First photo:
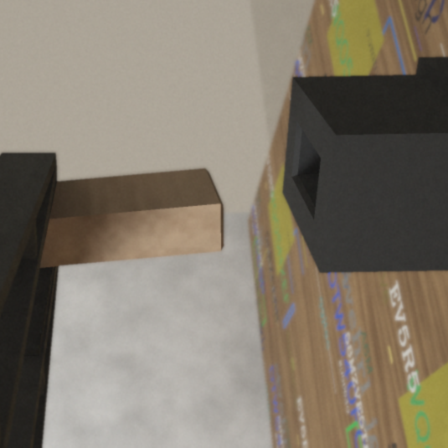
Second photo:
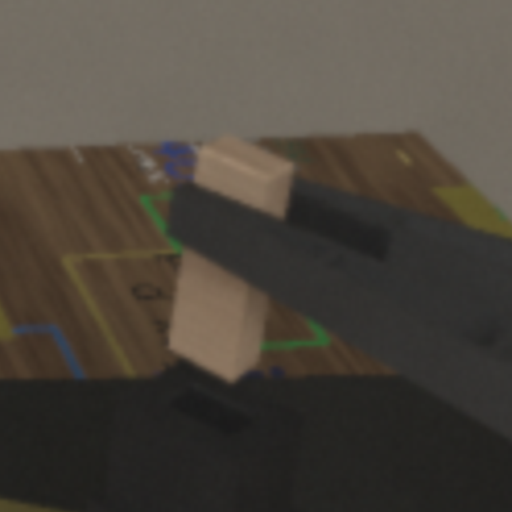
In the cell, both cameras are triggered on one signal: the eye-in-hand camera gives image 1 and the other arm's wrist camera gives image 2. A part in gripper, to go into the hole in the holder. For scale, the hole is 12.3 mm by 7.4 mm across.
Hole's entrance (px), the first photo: (305, 168)
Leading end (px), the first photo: (216, 207)
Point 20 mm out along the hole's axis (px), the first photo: (158, 170)
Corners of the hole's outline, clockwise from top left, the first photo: (297, 126), (318, 160), (313, 213), (293, 174)
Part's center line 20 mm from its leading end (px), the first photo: (71, 220)
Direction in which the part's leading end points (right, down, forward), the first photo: [1.00, -0.09, 0.02]
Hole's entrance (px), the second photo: (210, 408)
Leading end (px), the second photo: (212, 357)
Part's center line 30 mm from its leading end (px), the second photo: (240, 189)
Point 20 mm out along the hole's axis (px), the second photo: (226, 297)
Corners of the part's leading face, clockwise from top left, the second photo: (172, 350), (194, 334), (252, 365), (230, 381)
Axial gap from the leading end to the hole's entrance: 12.1 mm
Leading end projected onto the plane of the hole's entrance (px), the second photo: (202, 424)
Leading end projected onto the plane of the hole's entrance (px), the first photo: (304, 206)
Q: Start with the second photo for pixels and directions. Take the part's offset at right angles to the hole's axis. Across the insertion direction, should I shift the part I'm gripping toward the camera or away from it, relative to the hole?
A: I should shift it away from the camera.
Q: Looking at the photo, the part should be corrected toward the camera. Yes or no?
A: No
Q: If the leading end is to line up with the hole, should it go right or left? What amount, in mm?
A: Right, 0.9 mm
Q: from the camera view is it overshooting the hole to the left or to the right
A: to the left
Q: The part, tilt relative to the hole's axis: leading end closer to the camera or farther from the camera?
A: Farther
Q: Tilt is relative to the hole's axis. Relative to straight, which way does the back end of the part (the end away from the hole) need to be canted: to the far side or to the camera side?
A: Far side
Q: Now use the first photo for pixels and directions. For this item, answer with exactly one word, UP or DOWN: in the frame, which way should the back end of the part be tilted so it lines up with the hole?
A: UP
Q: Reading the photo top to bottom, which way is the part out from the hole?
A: Toward the bottom
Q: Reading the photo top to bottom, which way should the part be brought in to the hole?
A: Toward the top
